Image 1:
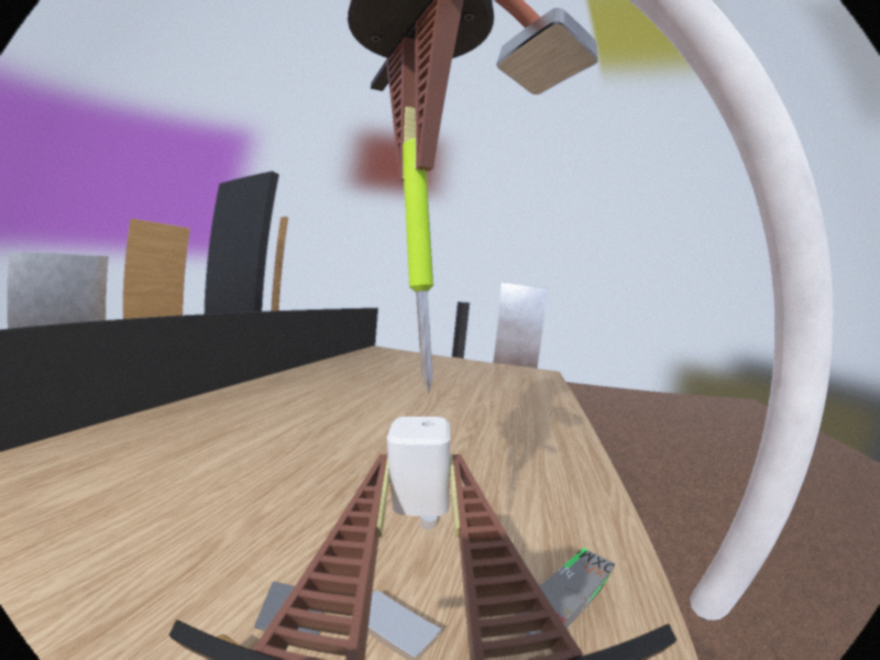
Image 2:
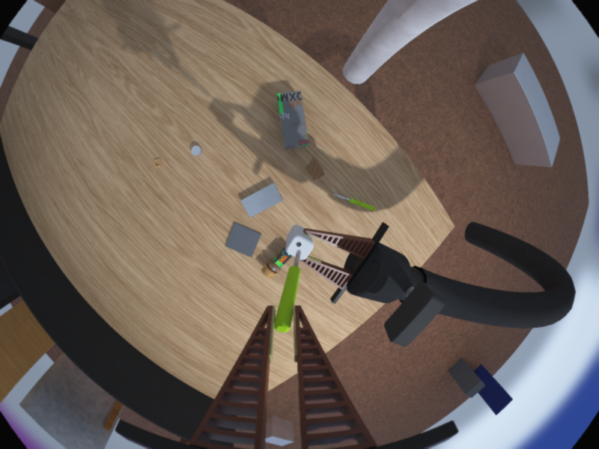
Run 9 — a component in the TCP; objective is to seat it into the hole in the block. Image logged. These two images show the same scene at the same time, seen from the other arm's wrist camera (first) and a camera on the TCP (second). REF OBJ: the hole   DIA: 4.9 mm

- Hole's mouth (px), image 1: (428, 423)
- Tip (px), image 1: (428, 393)
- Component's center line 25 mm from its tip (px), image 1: (423, 321)
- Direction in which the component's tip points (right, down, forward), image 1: [0.06, 1.00, 0.00]
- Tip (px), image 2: (299, 249)
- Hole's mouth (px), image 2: (298, 244)
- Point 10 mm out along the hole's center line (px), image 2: (299, 249)
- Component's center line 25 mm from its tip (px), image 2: (296, 263)
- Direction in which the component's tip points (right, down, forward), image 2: [0.09, -0.31, 0.95]
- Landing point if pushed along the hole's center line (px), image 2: (298, 244)
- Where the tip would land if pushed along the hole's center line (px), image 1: (428, 423)
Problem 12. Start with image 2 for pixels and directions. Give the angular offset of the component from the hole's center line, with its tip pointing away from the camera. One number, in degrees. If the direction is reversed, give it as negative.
1
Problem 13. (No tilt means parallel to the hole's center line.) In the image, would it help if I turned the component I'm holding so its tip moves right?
No
